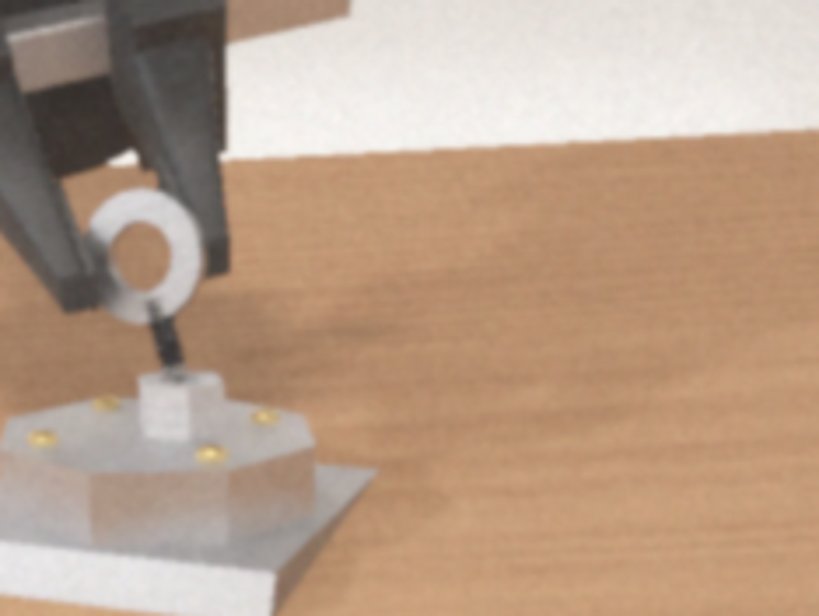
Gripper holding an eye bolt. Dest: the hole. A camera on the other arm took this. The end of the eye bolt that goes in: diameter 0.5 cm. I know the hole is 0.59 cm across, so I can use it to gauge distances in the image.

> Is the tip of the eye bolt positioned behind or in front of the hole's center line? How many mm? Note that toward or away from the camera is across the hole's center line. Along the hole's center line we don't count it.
Hard to tell from this view: somewhere between 1 mm in front and 11 mm behind. A closer look or another angle would help.
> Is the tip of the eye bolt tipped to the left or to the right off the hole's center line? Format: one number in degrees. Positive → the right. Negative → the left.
14.6
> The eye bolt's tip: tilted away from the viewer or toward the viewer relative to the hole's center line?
Toward
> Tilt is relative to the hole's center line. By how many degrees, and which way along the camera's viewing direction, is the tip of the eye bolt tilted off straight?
15.6° toward the camera
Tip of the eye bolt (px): (174, 370)
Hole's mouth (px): (180, 379)
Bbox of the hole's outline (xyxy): [162, 375, 199, 383]
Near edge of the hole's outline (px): (180, 383)
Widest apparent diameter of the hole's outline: 37 px
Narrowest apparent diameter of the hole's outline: 8 px
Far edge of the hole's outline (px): (180, 375)
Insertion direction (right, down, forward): [0.01, 0.96, 0.28]
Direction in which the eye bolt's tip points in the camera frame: [0.26, 0.97, 0.01]
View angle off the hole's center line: 78.0°
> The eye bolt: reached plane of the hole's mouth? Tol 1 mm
Yes
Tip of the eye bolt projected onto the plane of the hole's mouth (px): (174, 375)
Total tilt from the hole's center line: 21.3°
